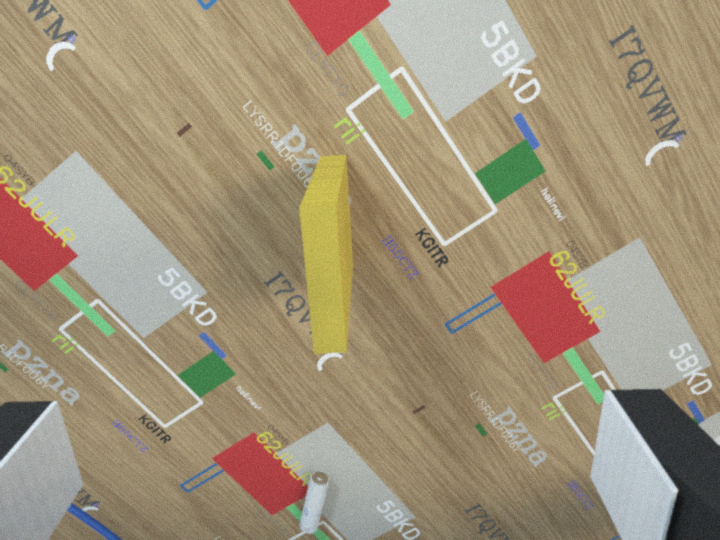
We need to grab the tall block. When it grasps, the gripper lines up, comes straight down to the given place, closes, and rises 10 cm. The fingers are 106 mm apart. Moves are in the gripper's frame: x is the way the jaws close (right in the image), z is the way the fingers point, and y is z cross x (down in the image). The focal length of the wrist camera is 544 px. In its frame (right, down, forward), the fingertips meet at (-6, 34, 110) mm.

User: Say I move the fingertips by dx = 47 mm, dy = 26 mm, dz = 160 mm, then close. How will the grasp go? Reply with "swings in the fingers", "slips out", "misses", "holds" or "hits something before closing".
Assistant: hits something before closing

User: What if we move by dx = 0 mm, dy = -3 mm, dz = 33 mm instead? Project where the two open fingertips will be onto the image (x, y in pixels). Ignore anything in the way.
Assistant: (132, 346) and (548, 337)

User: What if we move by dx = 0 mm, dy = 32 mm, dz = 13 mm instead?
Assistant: (129, 509) and (558, 503)
